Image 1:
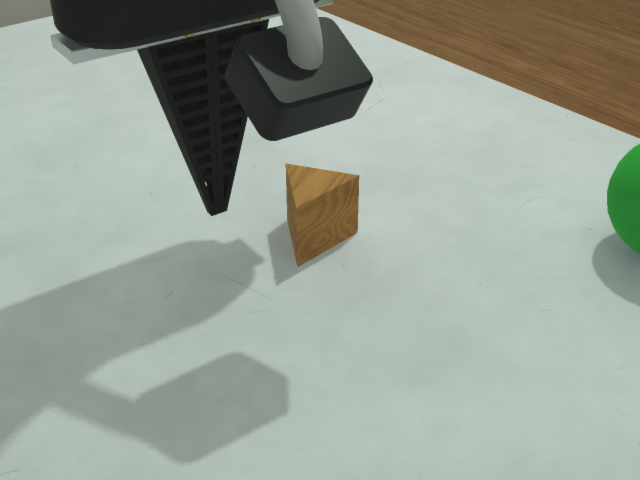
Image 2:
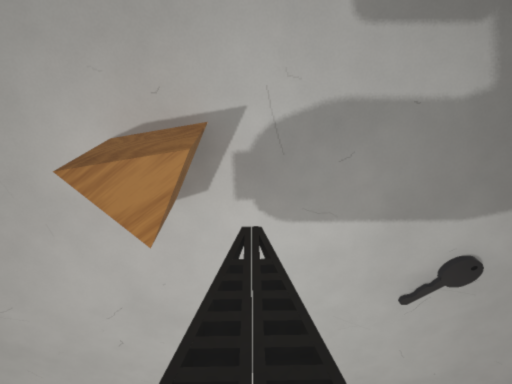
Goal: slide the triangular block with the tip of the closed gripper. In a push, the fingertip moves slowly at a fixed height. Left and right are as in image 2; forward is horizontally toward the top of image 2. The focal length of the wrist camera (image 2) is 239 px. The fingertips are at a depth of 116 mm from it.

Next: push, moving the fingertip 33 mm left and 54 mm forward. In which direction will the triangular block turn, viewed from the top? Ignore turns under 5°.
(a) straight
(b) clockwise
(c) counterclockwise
c
